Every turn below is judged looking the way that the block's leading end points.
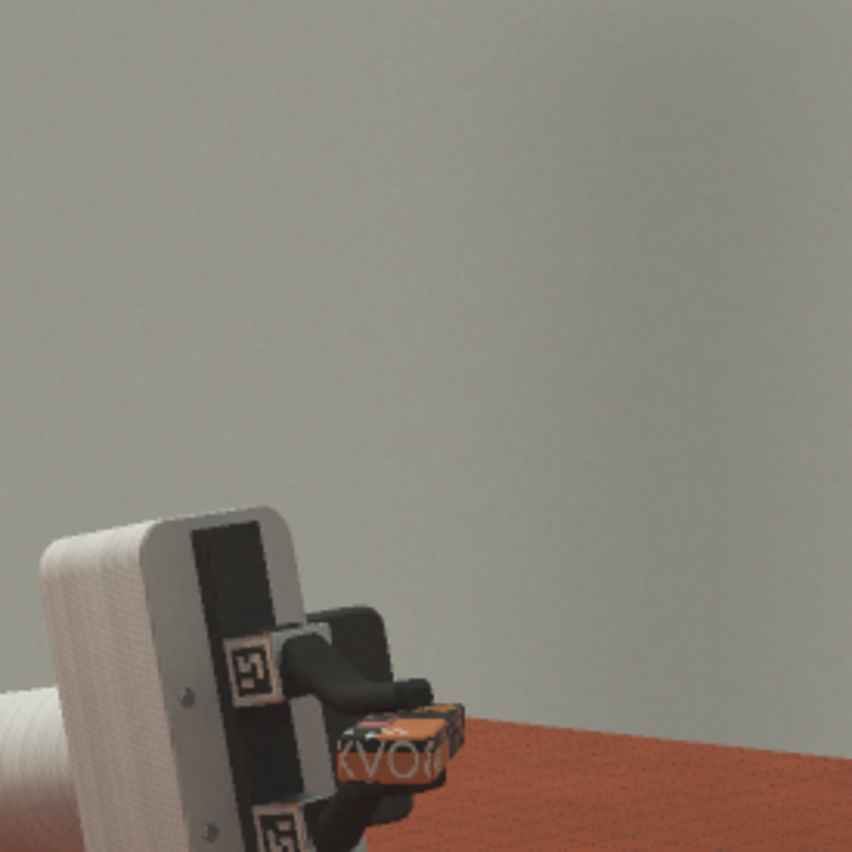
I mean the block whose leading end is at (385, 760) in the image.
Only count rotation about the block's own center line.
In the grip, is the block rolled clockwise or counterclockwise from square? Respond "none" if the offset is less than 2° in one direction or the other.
counterclockwise
